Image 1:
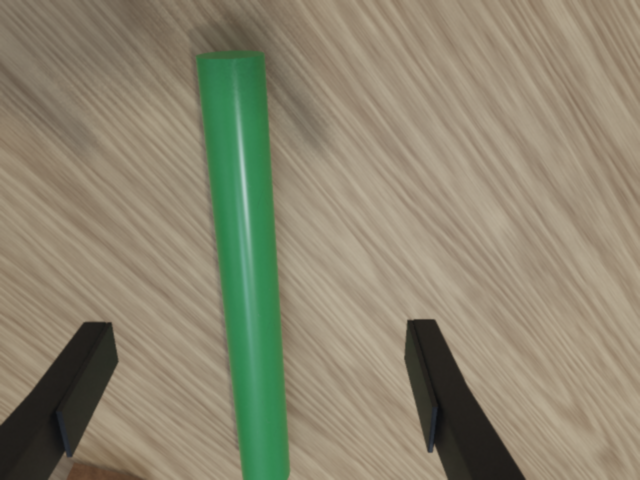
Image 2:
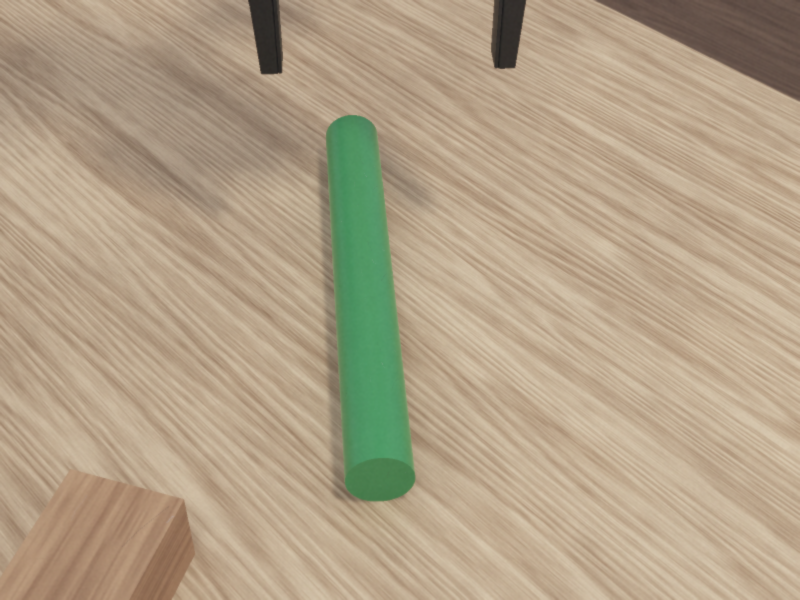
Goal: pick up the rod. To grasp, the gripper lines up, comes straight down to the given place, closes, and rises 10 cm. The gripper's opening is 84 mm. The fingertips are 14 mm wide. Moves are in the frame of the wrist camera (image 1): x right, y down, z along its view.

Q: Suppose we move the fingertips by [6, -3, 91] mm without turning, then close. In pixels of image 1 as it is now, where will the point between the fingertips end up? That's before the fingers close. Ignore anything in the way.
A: [295, 297]

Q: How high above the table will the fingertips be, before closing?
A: 15 mm

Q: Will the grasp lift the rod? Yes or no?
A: Yes

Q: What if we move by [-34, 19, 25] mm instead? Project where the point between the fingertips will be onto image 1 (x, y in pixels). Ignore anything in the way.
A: [166, 383]

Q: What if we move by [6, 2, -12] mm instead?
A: [278, 354]

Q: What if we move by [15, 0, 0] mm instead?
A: [311, 340]
